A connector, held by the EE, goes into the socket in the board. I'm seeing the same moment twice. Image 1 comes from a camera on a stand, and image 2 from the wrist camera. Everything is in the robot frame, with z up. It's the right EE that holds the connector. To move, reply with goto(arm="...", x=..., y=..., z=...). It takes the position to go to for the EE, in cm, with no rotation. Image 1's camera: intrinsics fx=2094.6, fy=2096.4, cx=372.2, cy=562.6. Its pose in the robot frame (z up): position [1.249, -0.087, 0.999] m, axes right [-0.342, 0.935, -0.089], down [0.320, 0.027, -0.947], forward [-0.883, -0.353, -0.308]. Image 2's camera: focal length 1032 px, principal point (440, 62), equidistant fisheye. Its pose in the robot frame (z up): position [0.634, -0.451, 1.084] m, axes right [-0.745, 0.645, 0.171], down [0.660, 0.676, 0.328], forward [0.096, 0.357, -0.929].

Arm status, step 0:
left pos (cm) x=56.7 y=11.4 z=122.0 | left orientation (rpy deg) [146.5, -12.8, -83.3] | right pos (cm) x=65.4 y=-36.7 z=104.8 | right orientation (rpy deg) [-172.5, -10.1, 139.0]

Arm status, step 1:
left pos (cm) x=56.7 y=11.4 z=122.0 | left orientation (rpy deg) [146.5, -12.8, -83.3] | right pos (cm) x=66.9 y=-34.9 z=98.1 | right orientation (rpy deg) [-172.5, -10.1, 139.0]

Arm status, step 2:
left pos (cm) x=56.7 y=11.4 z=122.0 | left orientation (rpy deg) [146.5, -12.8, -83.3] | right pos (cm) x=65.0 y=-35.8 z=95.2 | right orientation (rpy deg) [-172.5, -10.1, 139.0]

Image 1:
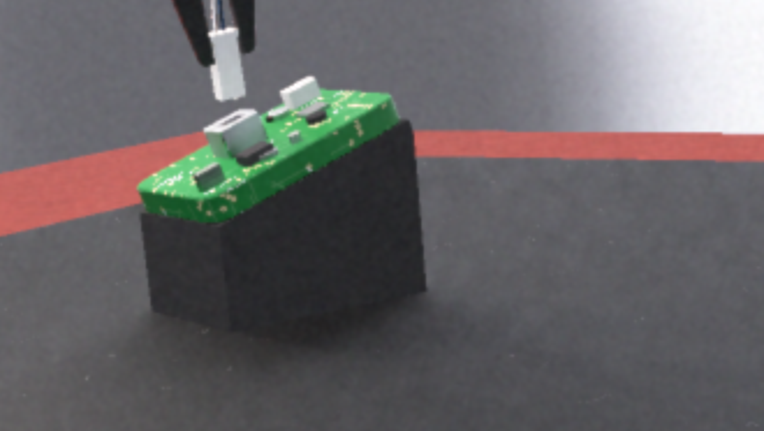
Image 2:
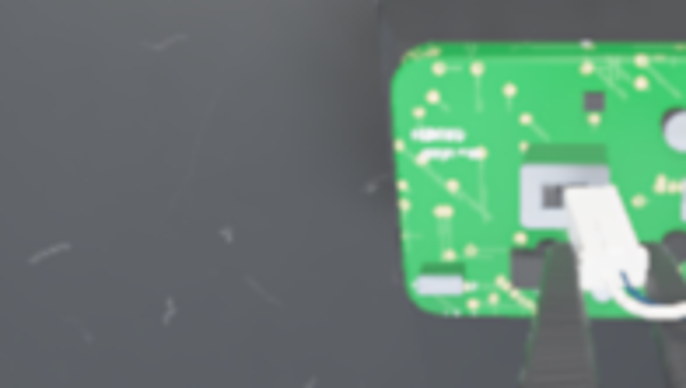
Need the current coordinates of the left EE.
x=56.7 y=11.4 z=122.0
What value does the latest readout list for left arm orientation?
[146.5, -12.8, -83.3]
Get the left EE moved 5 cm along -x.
goto(arm="left", x=51.7, y=11.4, z=122.0)
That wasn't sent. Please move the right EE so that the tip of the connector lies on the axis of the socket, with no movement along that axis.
goto(arm="right", x=65.4, y=-35.9, z=95.1)
